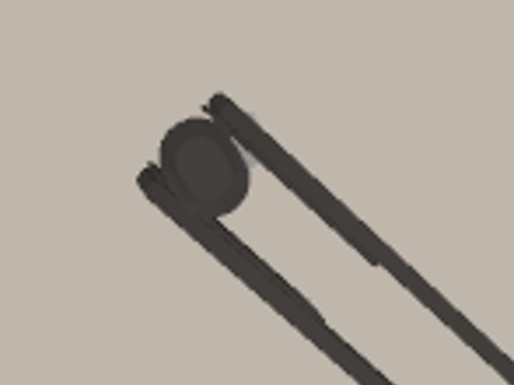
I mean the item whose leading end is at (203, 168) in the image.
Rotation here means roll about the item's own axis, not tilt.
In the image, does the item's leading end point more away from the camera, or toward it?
Toward
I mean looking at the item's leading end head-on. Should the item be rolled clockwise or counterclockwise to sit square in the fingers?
Counterclockwise
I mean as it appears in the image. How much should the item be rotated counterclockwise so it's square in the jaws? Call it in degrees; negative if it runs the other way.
16.4
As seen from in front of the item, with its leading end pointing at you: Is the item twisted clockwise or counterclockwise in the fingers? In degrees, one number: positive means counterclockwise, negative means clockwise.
-16.4
